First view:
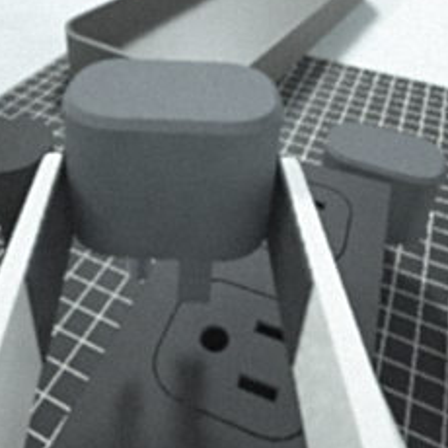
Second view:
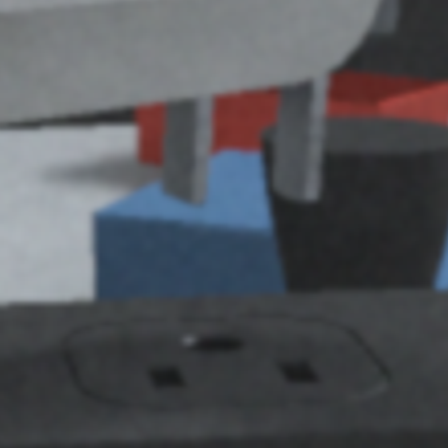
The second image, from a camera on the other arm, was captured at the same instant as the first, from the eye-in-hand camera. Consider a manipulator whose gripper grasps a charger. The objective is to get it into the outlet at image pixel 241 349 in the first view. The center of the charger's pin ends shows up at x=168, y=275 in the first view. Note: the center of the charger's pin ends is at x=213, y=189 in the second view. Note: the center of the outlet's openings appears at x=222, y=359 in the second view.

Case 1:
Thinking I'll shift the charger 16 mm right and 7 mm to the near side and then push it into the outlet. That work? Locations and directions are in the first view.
Not yet. Swing the charger's tail end 4 deg to the near side, pivoting on its tip. Turn it 21 deg clockwise, as seen from its tail end. Then make that move, and push it straight in.
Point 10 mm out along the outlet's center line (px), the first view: x=245, y=318
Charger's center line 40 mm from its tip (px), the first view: x=173, y=103
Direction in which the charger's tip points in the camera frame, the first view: [-0.03, 0.88, 0.47]
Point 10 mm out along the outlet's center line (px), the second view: x=222, y=250
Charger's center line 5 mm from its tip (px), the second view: x=217, y=135
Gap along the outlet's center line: 12 mm
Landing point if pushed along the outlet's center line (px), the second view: x=214, y=314
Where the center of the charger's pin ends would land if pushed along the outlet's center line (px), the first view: x=167, y=312
